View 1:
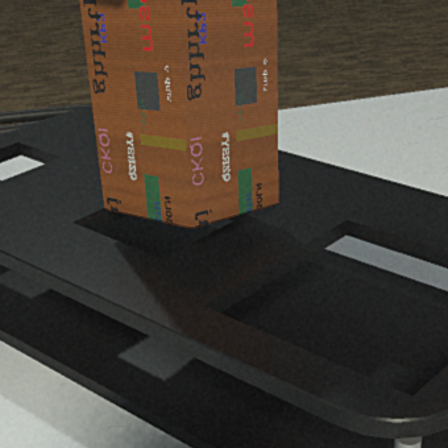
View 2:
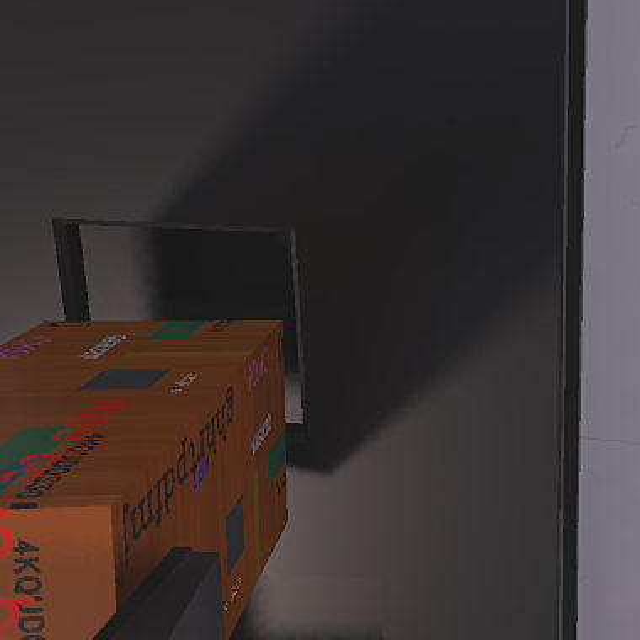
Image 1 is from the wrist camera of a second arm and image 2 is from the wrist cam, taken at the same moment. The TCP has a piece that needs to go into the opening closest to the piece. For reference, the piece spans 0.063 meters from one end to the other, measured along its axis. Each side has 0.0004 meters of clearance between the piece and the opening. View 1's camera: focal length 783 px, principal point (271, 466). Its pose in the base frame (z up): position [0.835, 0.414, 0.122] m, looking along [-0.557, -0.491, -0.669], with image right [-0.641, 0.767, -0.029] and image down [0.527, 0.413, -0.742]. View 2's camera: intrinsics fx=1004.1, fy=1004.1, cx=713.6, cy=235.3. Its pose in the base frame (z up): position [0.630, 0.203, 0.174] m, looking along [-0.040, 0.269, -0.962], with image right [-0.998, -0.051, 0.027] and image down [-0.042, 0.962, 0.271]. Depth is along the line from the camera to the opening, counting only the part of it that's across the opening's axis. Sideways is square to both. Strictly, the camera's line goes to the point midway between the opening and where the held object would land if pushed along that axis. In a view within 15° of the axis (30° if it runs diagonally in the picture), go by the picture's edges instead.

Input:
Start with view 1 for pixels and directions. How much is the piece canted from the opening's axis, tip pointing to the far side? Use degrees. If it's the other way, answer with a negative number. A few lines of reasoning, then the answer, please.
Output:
If it were straight, the piece would be seen about 67° from end-on
It's seen about 77° from end-on
Its rear end leans 77 - 67 = 10° to the far side, so its tip points to the near side
Answer: -10

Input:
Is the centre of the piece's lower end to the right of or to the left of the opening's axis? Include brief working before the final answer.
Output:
Tip at (192, 208), opening at (163, 216)
Gap along the axis ≈ 5.5 mm
Pushed straight in, it lands at (194, 228)
Its miss has a component of 29.5 px right
Scale that way ≈ 3.8 px/mm
Offset = 29.5 / 3.8 = 7.8 mm
Answer: right

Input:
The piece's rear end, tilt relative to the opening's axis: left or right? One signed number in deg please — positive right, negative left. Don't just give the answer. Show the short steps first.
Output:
Tip at (192, 208)
30 mm back along its center line: (184, 77)
If it were straight, that would be at (179, 82)
The difference has a component of 5.3 px right
At about 4.3 px/mm, that's 5.3 / 4.3 = 1.2 mm
Its rear end leans asin(1.2 / 30) = 2° that way, so its tip points left
Answer: 2

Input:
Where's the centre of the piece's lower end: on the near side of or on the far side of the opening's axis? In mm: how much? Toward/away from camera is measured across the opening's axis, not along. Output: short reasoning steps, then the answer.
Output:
View 1: tip at (192, 208), opening at (163, 216)
View 2: tip at (172, 423), opening at (184, 334)
Let g be the gap along the axis, d the offset away from view 1's camera, and s the offset to the right in view 1
s ≈ 7.8 mm
In view 1 it looks 1.4 mm out along the axis: 0.91 g + 0.4 d - 0.01 s = 1.4
In view 2 it looks 9.4 mm out along the axis: 0.55 g - 0.83 d - 0.13 s = 9.4
Solving: g = 5.5 mm, d = -8.9 mm
Answer: 8.9 mm to the near side
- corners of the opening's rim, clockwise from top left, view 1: (77, 222), (164, 182), (247, 210), (162, 255)
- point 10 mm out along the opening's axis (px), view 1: (158, 179)
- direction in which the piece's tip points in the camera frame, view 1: [0.01, 0.86, 0.51]
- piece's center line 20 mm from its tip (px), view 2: (120, 477)
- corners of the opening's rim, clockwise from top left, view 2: (60, 225), (287, 235), (300, 436), (86, 429)
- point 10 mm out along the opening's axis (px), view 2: (150, 360)
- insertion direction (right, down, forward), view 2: [-0.03, -0.27, 0.96]
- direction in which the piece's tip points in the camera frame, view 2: [-0.19, -0.17, 0.97]
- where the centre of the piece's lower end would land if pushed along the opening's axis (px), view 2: (190, 407)
